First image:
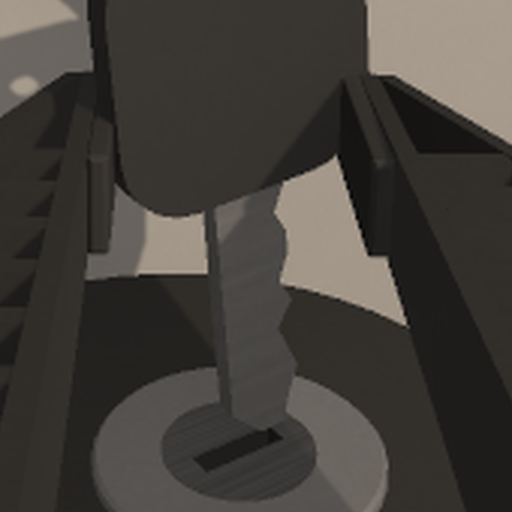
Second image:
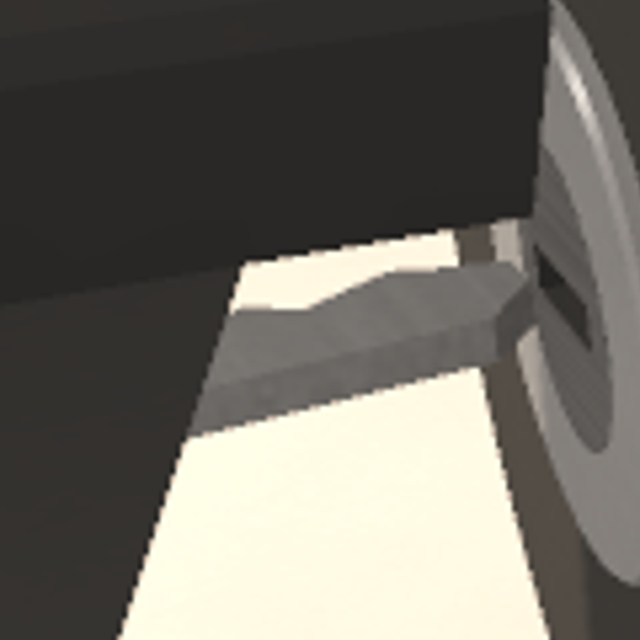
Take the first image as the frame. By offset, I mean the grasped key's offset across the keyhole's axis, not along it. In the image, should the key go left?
Yes
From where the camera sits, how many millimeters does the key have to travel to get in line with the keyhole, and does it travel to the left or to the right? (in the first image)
3 mm, to the left
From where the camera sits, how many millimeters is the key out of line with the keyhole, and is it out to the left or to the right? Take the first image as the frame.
3 mm, to the right
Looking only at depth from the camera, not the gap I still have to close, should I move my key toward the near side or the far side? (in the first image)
Toward the near side.
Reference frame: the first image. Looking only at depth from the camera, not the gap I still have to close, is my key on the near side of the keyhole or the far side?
It's on the far side.
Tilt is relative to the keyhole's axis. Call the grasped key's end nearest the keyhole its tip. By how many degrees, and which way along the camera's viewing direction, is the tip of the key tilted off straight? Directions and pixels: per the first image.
3° away from the camera
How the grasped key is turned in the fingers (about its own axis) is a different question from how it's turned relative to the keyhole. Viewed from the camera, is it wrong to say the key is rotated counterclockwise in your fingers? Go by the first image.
No
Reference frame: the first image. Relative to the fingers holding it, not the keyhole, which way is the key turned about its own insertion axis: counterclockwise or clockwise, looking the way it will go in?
Counterclockwise
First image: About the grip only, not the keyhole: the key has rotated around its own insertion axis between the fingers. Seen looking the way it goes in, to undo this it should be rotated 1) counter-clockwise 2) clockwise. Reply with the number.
2
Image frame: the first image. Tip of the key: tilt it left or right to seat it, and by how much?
Left by 4°
